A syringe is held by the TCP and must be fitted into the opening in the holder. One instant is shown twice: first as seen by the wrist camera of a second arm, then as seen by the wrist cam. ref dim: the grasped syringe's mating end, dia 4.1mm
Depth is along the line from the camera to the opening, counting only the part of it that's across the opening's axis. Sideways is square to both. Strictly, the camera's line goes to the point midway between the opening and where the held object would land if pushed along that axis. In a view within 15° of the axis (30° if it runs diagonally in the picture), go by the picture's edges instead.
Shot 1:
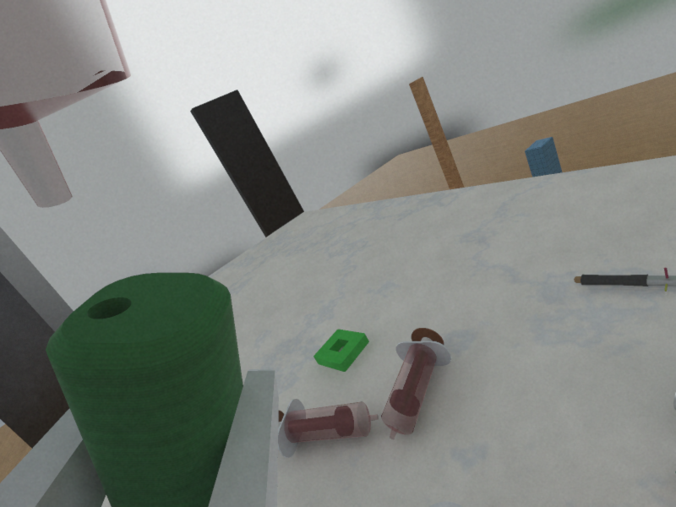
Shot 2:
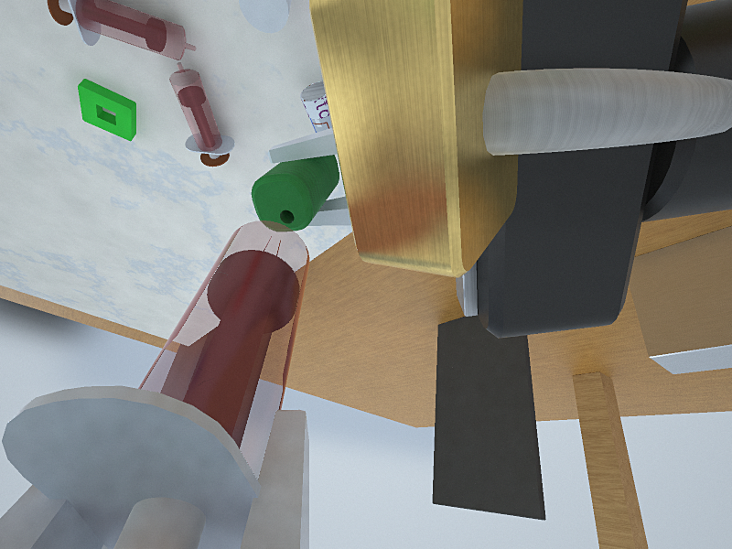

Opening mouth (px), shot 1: [109, 307]
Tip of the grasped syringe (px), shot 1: [55, 200]
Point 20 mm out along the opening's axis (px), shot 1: [60, 148]
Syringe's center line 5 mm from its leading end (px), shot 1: [30, 155]
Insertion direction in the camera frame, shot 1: [0.00, 0.91, 0.40]
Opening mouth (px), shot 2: [286, 217]
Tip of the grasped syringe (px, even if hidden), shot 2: [275, 239]
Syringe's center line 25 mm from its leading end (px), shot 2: [257, 286]
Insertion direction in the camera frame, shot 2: [0.19, -0.51, 0.84]
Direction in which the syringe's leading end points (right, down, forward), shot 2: [0.00, -0.53, 0.85]
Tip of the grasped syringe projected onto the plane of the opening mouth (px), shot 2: [291, 220]
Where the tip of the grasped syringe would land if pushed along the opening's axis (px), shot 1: [92, 313]
